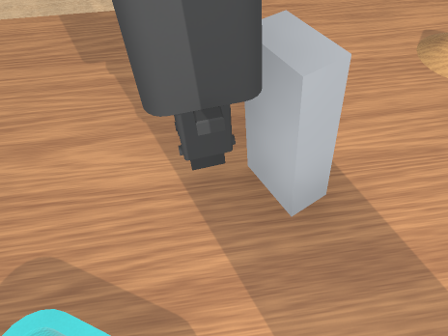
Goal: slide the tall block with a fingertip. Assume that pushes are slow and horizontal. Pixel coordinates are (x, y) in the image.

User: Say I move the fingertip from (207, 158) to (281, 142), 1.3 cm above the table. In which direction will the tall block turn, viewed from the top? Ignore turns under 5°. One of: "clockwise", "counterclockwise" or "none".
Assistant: clockwise
